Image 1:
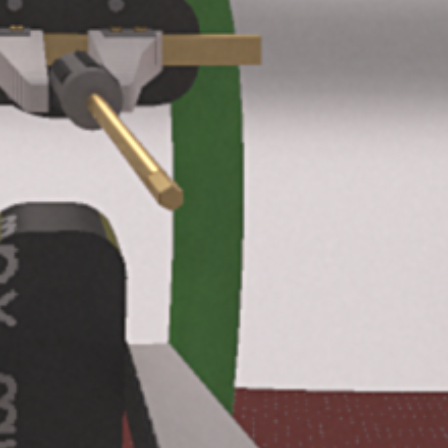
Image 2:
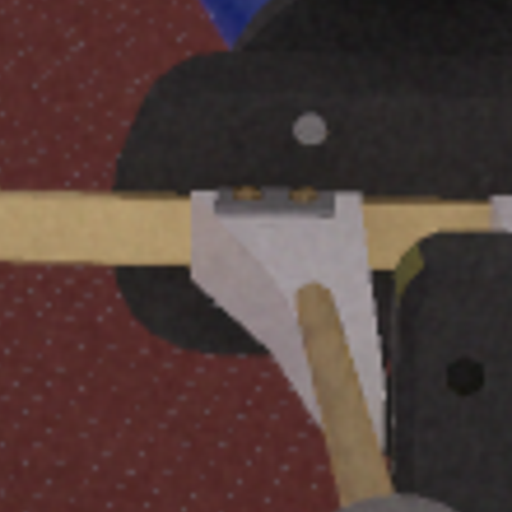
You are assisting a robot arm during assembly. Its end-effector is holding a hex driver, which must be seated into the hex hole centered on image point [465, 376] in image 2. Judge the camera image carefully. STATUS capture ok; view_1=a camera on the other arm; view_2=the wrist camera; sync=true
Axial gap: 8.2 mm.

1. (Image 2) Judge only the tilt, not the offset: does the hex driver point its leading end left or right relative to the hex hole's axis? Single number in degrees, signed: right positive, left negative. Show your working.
Leading end at [313, 299]
50 mm back along its center line: [350, 436]
If it were straight, that would be at [319, 436]
The difference has a component of 31.5 px right
At about 12.78 px/mm, that's 31.5 / 12.78 = 2.5 mm
Its back end leans asin(2.5 / 50) = 3° that way, so its leading end points left
Answer: -3
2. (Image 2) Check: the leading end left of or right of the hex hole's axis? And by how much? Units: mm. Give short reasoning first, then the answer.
Leading end at [313, 299], hex hole at [465, 376]
Gap along the axis ≈ 8.2 mm
Pushed straight in, it lands at [312, 281]
Its miss has a component of 152.2 px left
Scale that way ≈ 9.88 px/mm
Offset = 152.2 / 9.88 = 15.4 mm
Answer: 15.4 mm left
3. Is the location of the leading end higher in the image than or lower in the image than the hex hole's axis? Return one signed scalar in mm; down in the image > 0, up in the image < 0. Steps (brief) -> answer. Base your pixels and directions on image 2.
Leading end at [313, 299], hex hole at [465, 376]
Gap along the axis ≈ 8.2 mm
Pushed straight in, it lands at [312, 281]
Its miss has a component of 96.2 px up in the image
Scale that way ≈ 9.56 px/mm
Offset = 96.2 / 9.56 = 10.1 mm
Answer: -10.1
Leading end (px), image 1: [171, 198]
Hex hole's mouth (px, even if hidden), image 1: [64, 283]
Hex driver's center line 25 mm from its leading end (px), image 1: [141, 161]
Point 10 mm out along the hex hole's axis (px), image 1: [60, 261]
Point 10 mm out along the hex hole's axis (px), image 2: [472, 401]
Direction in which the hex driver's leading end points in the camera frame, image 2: [-0.10, -0.03, 0.99]
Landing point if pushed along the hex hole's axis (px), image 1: [179, 213]
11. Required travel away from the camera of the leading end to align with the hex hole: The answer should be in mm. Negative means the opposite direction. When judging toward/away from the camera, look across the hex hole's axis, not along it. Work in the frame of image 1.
4.0
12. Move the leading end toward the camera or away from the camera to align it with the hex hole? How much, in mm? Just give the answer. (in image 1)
4.0 mm away
